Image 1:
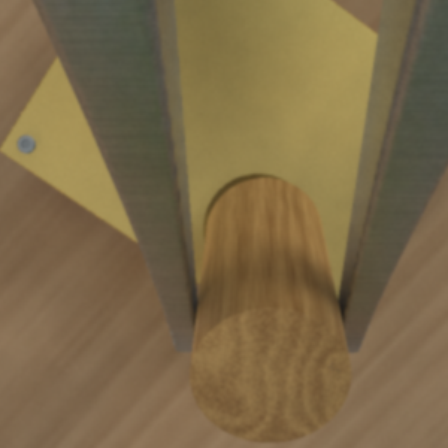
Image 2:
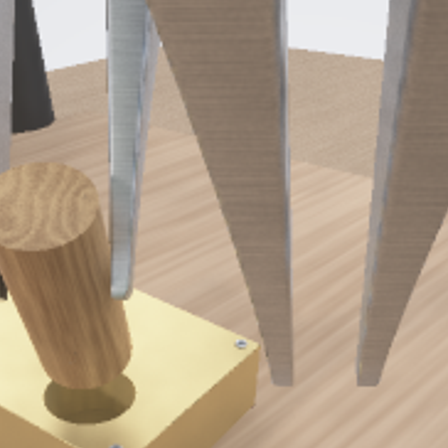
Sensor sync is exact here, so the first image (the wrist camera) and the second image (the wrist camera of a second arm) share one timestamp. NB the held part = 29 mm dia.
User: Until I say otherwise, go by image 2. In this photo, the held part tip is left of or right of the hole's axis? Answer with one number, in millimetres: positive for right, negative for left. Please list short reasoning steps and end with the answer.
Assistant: Tip at (86,350), hole at (90,394)
Gap along the axis ≈ 18.8 mm
Pushed straight in, it lands at (90,394)
Its miss has a component of 0.2 px left
Scale that way ≈ 3.08 px/mm
Offset = 0.2 / 3.08 = 0.1 mm
Answer: -0.1
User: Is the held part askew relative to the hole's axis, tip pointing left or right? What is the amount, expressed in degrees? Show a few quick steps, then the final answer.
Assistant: Tip at (86,350)
50 mm back along its center line: (52,247)
If it were straight, that would be at (75,206)
The difference has a component of 25.4 px left
At about 3.87 px/mm, that's 25.4 / 3.87 = 6.6 mm
Its rear end leans asin(6.6 / 50) = 8° that way, so its tip points right
Answer: Right, 8 degrees
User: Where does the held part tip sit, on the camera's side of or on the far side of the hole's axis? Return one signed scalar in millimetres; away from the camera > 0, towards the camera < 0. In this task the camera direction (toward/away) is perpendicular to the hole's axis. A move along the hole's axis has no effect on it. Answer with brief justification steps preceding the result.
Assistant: Tip at (86,350), hole at (90,394)
Gap along the axis ≈ 18.8 mm
Pushed straight in, it lands at (90,394)
Its miss has a component of 0.7 px towards the camera
Scale that way ≈ 1.92 px/mm
Offset = 0.7 / 1.92 = 0.4 mm
Answer: -0.4
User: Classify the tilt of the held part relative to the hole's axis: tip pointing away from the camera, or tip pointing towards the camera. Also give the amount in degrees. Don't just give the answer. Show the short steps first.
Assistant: If it were straight, the held part would be seen about 53° from end-on
It's seen about 34° from end-on
Its rear end leans 53 - 34 = 19° towards the camera, so its tip points away from the camera
Answer: Away, 19 degrees
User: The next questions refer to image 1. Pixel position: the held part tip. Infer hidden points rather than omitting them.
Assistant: (264,233)
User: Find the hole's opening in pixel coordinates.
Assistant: (258,229)
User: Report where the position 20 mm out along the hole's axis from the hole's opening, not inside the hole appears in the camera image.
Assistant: (264,232)
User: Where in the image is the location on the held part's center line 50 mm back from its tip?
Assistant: (268,333)
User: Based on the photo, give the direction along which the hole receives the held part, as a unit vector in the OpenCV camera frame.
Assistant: [-0.04, -0.17, 0.98]
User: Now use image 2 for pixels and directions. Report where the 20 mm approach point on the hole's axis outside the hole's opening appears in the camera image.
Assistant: (86,346)
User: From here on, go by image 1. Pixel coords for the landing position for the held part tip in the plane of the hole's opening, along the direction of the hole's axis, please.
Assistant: (258,230)
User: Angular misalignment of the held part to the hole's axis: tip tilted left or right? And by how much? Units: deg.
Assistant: Right, 4 degrees
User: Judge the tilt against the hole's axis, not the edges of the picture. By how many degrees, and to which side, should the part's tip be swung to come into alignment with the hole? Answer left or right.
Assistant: 4 degrees, left
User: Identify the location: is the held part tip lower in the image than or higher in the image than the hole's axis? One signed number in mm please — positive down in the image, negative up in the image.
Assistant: +0.3
